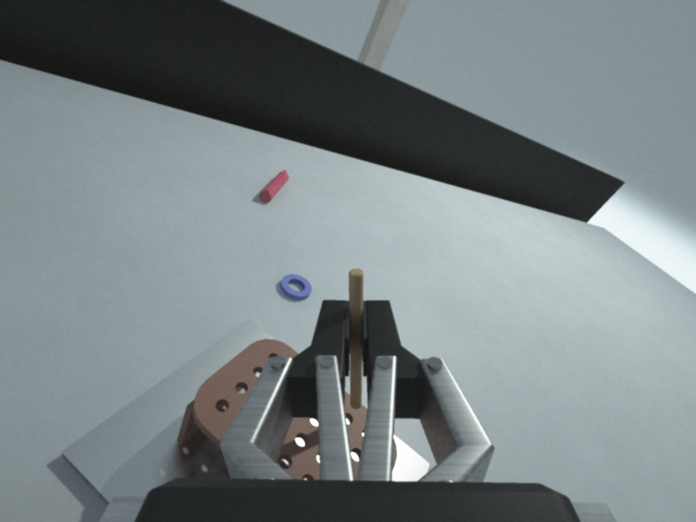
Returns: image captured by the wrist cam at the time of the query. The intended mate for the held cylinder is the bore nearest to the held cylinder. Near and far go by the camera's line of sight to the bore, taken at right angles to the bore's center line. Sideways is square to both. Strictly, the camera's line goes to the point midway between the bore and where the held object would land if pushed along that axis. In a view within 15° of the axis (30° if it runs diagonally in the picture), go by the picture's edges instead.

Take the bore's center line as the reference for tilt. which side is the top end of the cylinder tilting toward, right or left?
left

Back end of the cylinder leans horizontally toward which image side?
Left

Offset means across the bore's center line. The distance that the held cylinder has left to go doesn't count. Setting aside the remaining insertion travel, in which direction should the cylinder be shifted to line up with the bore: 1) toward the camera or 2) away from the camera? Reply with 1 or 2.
1

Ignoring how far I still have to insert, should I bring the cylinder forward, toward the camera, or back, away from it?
I should bring it forward.

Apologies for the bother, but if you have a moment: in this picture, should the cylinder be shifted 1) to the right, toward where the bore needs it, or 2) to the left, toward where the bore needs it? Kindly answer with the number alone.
1

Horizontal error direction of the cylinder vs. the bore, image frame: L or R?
L

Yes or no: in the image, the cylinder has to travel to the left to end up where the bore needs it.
No
